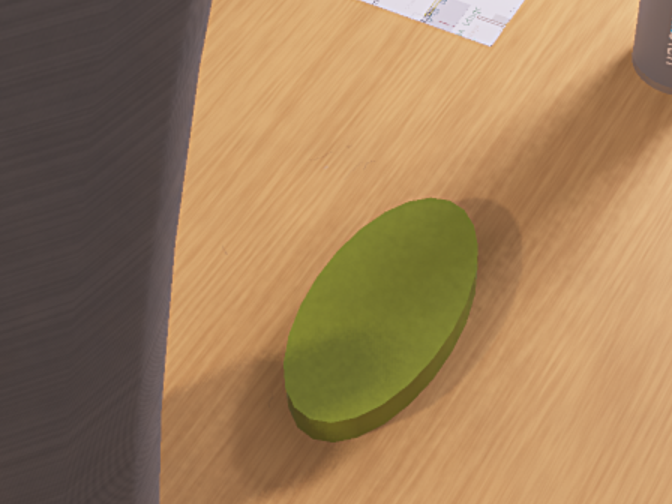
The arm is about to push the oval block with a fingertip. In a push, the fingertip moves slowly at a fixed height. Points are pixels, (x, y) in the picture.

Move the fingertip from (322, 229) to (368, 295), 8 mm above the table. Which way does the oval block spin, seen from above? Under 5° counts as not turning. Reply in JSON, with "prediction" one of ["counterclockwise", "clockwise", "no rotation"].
{"prediction": "no rotation"}

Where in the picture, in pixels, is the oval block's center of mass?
(384, 313)

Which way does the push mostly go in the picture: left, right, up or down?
down
